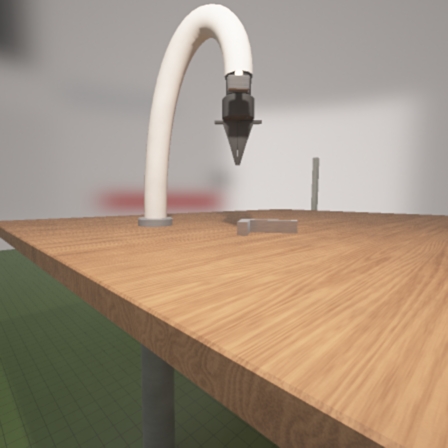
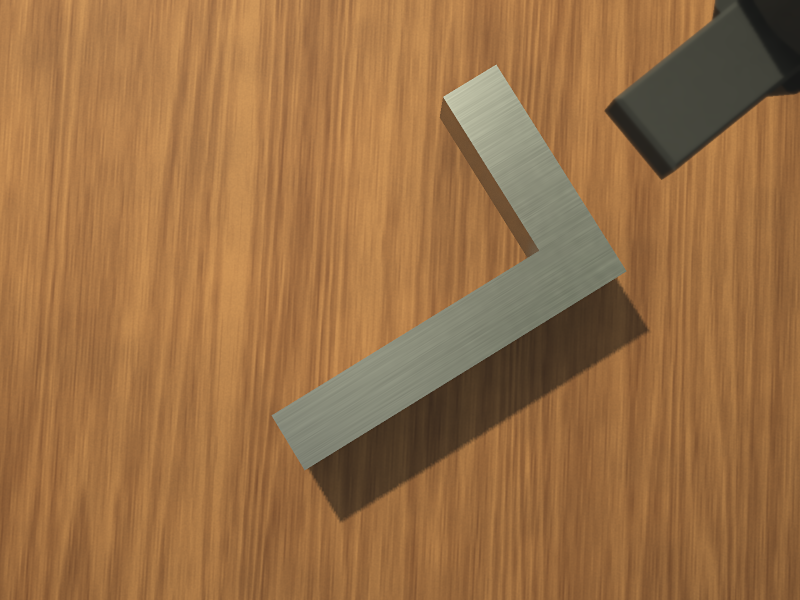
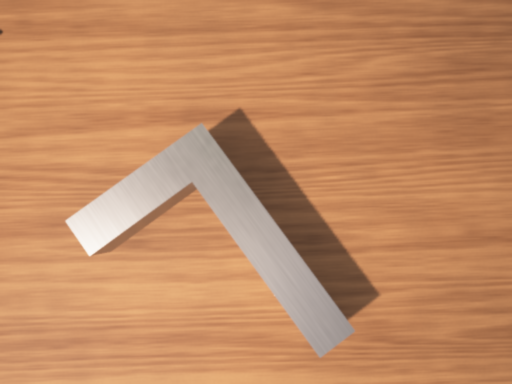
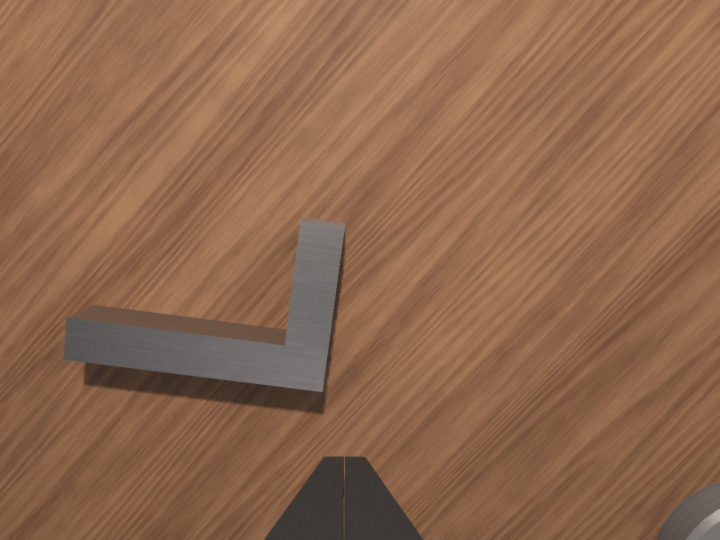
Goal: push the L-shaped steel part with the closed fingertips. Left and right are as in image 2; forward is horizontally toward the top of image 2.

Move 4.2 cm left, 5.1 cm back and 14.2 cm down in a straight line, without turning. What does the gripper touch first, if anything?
The L-shaped steel part
